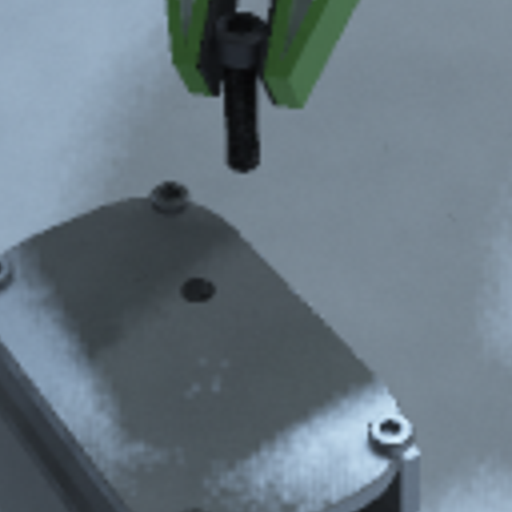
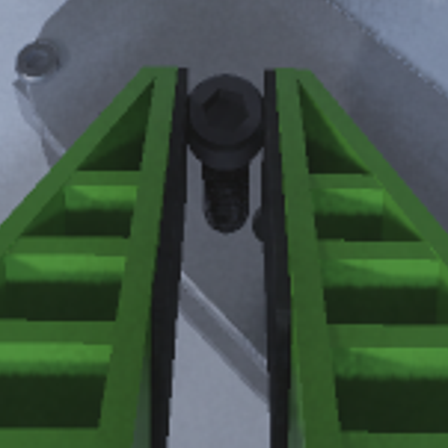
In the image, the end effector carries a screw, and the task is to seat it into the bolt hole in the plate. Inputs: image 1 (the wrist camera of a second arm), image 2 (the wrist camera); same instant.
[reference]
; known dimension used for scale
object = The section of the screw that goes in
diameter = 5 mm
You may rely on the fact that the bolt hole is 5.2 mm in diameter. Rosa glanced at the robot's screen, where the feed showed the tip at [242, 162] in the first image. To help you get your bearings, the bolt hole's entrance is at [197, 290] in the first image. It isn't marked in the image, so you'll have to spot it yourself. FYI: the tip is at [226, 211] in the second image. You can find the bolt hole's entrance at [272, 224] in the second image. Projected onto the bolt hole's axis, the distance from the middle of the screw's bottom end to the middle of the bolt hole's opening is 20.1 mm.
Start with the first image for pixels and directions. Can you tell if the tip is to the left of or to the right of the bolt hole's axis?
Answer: Right

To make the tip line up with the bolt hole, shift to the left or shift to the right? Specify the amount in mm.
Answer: Left, 7 mm

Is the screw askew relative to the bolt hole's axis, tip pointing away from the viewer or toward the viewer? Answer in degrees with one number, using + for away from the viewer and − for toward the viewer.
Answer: 1

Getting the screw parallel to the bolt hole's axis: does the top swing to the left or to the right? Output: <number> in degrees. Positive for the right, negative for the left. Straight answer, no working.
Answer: -1

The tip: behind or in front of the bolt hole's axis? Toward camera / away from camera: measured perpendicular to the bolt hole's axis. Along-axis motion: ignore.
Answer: Behind
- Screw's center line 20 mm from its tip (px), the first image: [240, 50]
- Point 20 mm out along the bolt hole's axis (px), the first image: [192, 183]
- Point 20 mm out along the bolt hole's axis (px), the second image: [279, 158]
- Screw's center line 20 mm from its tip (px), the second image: [225, 130]
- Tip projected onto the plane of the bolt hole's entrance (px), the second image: [224, 273]
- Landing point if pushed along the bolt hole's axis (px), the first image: [246, 269]
